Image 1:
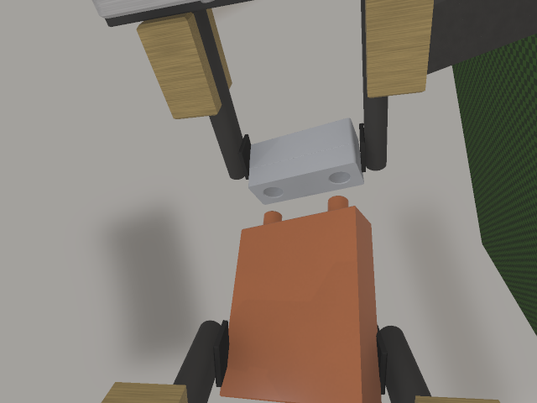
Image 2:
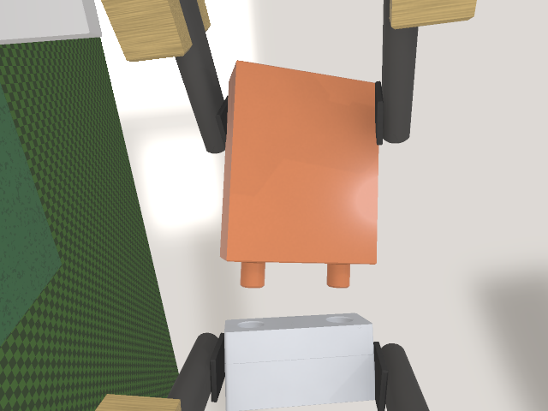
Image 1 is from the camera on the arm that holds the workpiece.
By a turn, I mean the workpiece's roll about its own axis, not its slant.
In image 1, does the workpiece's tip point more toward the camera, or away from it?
Away

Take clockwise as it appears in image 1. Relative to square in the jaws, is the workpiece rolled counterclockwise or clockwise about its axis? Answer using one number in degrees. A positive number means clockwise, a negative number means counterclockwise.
-29

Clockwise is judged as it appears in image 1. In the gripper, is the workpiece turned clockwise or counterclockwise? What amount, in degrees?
Counterclockwise, 29°

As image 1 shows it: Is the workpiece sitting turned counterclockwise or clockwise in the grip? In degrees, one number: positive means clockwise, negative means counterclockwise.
-29

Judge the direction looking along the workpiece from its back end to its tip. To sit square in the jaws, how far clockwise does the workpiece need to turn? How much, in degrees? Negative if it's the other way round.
29
